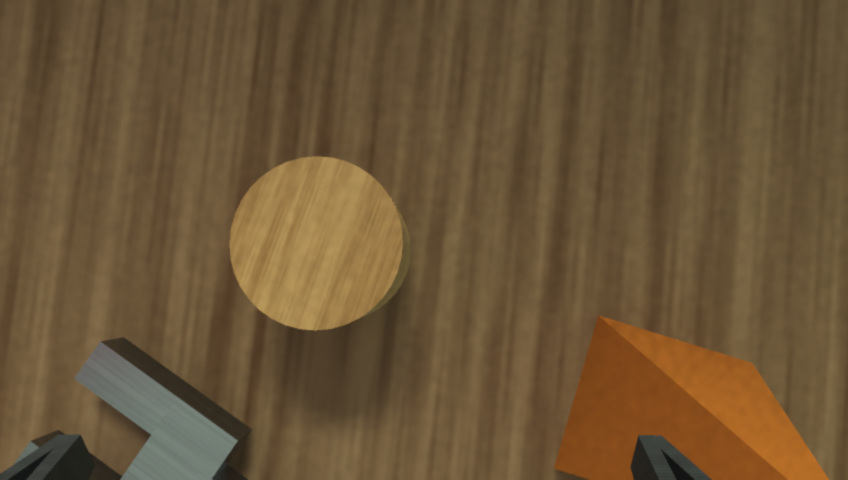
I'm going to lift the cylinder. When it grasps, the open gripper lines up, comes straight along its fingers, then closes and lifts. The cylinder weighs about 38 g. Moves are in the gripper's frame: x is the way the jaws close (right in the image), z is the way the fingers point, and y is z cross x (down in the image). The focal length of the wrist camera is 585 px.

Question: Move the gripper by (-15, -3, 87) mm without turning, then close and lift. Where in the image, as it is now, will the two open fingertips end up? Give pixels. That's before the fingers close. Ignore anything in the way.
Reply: (191, 188) and (491, 185)

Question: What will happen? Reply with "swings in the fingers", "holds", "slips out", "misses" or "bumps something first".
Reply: holds

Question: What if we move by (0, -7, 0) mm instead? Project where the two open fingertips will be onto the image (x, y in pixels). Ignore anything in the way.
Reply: (73, 418) and (642, 419)

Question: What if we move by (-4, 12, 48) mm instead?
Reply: (193, 316) and (549, 315)

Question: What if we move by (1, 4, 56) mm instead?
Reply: (217, 268) and (567, 265)

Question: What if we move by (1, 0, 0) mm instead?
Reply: (96, 450) and (642, 451)
